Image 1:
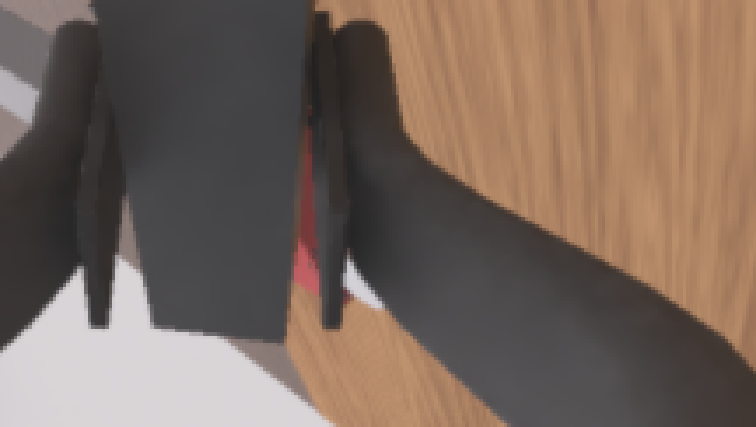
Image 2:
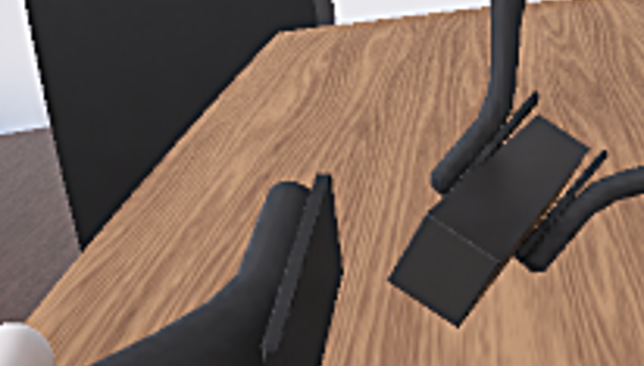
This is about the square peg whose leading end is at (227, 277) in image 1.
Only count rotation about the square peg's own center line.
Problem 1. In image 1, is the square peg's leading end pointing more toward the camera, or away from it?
Away
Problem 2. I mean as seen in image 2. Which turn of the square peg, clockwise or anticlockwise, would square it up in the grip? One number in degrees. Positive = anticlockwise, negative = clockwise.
-7
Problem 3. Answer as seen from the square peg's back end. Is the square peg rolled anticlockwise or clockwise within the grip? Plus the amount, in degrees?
Clockwise, 7°
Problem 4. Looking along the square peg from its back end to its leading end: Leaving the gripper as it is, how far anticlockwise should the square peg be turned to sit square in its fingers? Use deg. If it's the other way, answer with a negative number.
+7
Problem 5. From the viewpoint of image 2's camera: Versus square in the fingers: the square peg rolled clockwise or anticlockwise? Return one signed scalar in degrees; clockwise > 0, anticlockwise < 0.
-7
